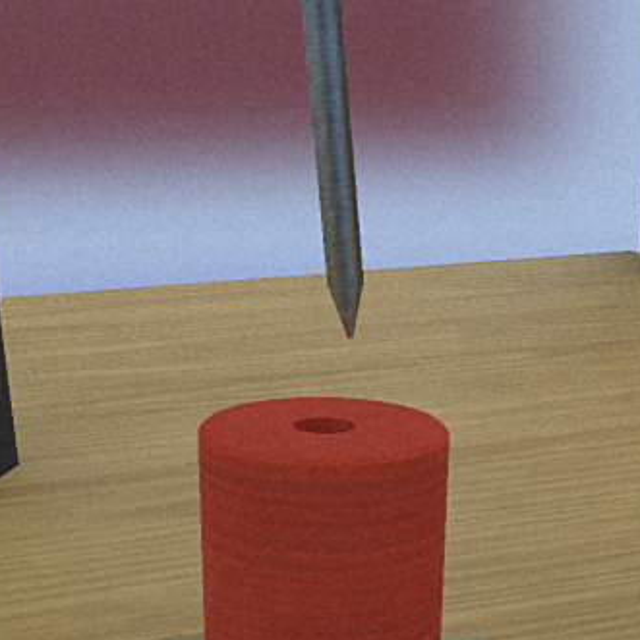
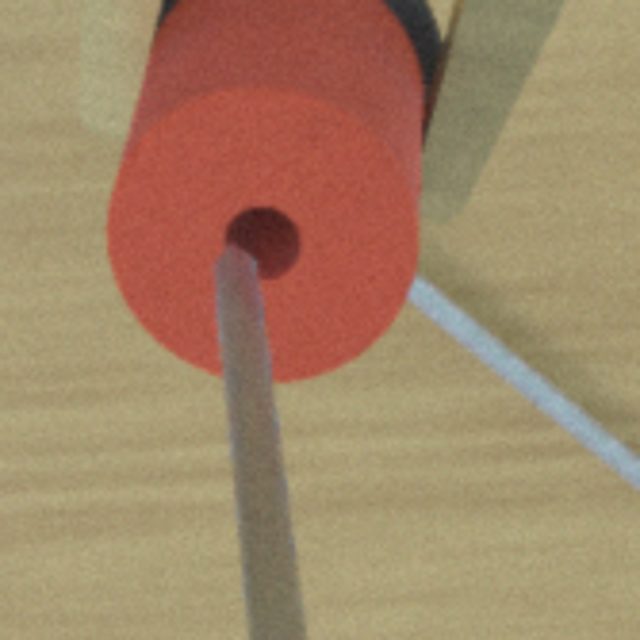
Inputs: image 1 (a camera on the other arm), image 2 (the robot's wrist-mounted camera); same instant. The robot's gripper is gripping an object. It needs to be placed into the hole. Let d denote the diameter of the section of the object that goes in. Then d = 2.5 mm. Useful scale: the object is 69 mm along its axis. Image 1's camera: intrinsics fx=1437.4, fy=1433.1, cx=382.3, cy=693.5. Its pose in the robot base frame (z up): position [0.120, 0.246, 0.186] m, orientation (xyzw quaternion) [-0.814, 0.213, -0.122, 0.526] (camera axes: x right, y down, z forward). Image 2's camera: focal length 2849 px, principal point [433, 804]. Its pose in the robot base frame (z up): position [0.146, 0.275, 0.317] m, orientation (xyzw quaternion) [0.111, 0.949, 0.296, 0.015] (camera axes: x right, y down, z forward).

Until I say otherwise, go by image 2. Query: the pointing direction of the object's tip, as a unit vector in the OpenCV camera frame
[-0.10, -0.53, 0.84]
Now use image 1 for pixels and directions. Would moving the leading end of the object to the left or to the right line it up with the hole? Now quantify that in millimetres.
1.8 mm left
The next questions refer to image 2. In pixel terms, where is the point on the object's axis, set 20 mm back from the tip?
[249, 391]
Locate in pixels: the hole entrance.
[262, 243]
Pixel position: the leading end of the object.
[232, 246]
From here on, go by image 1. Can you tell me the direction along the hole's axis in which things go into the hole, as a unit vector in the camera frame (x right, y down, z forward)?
[-0.02, 0.91, 0.42]
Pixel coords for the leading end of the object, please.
[350, 337]
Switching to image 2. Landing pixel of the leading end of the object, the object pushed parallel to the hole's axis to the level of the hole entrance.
[240, 201]
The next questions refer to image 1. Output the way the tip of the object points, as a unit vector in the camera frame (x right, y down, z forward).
[0.08, 0.88, 0.47]
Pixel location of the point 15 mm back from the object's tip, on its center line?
[330, 108]
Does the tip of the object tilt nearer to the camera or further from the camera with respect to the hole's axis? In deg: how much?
3 degrees further
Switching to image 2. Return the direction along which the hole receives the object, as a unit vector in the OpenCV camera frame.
[0.01, -0.55, 0.84]
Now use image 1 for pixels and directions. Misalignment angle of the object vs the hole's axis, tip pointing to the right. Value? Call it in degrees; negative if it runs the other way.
6
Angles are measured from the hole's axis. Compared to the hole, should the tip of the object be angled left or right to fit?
Left.
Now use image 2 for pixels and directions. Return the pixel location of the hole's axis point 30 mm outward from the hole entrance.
[228, 474]
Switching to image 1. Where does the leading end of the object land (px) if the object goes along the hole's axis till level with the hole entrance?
[349, 433]
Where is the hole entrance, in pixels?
[324, 425]
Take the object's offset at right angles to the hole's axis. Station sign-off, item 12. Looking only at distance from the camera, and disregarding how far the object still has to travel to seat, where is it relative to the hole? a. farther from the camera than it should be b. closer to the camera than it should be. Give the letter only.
b
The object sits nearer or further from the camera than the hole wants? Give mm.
Nearer, 2.2 mm.
